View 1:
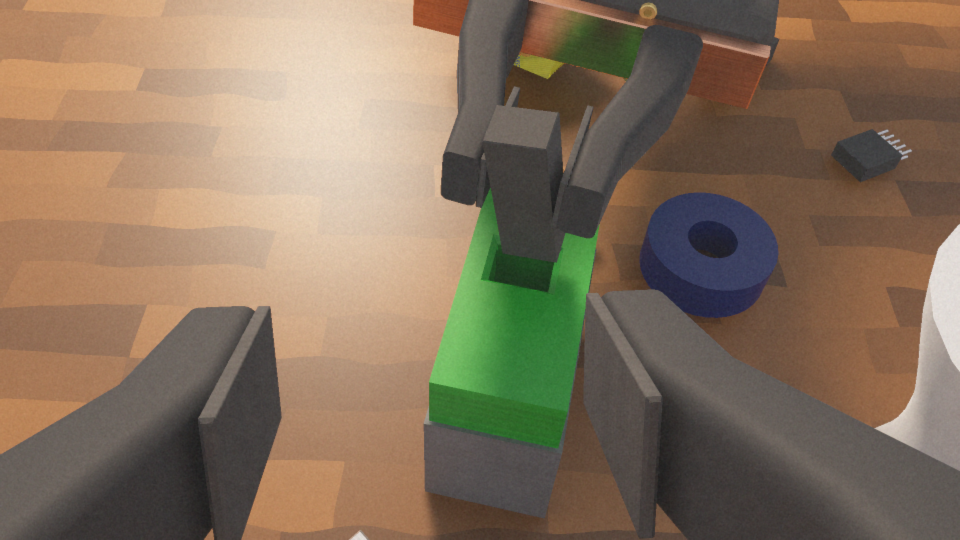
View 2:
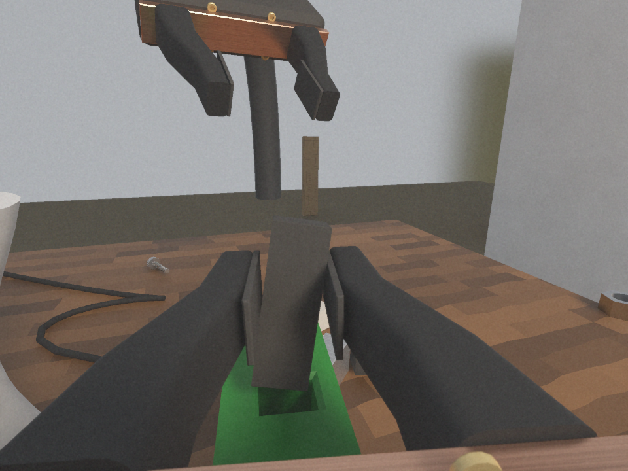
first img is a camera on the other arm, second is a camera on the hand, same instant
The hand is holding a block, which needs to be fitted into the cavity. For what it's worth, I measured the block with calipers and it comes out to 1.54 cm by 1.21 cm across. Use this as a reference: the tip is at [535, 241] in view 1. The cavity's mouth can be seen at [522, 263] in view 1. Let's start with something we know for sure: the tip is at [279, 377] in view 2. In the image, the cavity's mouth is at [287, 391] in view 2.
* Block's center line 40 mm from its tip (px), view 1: [523, 143]
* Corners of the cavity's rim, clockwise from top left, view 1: [498, 240], [556, 251], [548, 288], [488, 276]
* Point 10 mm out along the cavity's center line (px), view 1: [526, 240]
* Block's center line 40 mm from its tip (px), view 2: [298, 241]
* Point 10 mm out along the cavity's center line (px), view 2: [286, 363]
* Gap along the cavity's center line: 7.3 mm
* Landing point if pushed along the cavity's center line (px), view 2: [279, 399]
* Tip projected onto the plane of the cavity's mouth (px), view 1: [532, 258]
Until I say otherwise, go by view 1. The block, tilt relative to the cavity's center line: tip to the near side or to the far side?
Far side
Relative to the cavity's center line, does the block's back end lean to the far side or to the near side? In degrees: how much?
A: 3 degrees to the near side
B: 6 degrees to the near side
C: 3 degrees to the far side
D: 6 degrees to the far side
B
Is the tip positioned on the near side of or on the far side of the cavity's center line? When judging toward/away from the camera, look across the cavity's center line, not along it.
Far side
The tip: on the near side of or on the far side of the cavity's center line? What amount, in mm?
Far side, 2.6 mm
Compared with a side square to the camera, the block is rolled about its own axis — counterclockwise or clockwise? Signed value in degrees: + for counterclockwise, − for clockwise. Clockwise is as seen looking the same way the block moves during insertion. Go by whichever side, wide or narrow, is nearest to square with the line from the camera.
-20
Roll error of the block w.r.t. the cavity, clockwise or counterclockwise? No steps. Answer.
Clockwise
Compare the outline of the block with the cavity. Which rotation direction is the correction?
Counterclockwise
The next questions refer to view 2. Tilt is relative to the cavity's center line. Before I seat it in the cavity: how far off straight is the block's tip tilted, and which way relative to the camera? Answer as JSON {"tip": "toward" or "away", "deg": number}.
{"tip": "toward", "deg": 7}
